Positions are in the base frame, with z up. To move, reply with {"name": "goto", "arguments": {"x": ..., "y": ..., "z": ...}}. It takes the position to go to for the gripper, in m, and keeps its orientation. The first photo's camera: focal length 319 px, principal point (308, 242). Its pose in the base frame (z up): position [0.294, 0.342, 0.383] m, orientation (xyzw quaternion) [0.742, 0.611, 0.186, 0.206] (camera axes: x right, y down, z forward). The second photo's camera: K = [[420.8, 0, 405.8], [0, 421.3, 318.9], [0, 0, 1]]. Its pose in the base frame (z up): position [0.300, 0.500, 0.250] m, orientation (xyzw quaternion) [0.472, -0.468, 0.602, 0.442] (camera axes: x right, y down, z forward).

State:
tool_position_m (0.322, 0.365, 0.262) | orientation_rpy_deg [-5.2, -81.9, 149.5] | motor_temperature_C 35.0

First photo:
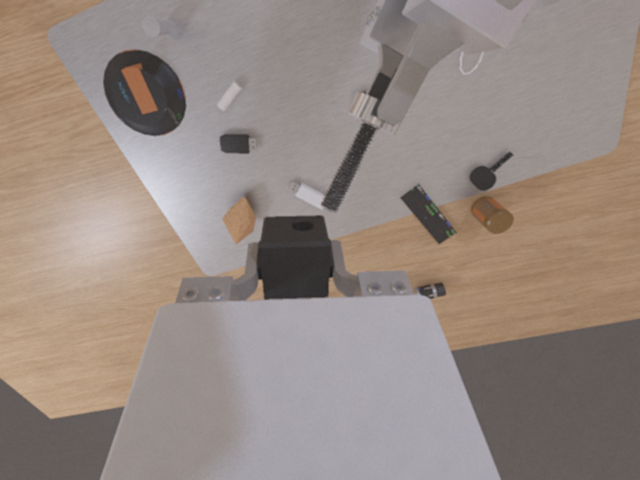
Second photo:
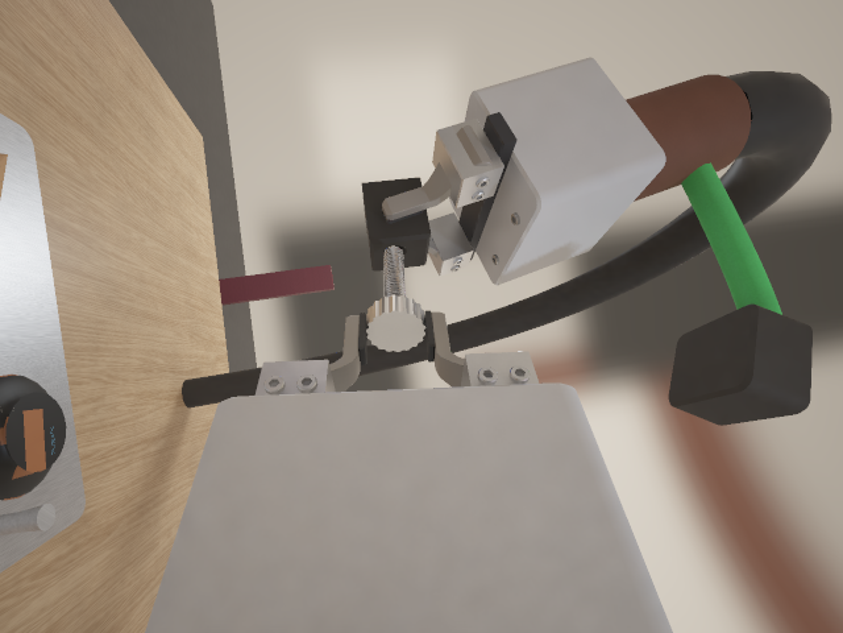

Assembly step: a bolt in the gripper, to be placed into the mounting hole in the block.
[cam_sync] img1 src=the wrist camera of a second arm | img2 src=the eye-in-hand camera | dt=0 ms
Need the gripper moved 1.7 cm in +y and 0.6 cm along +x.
{"name": "goto", "arguments": {"x": 0.328, "y": 0.382, "z": 0.262}}

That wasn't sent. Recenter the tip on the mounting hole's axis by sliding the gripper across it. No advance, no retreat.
{"name": "goto", "arguments": {"x": 0.320, "y": 0.355, "z": 0.264}}
